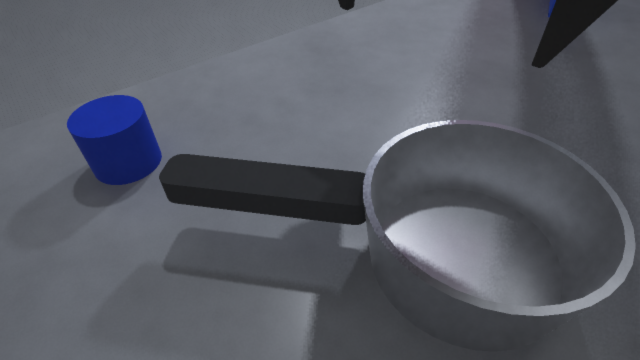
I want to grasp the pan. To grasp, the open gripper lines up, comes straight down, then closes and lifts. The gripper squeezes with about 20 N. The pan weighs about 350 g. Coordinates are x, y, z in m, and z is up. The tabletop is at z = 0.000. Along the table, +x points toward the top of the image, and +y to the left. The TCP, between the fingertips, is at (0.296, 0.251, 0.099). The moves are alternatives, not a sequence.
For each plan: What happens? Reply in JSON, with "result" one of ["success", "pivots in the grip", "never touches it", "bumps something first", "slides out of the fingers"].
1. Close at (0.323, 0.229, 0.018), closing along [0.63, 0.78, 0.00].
{"result": "bumps something first"}
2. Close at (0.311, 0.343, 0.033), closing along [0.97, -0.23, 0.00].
{"result": "bumps something first"}
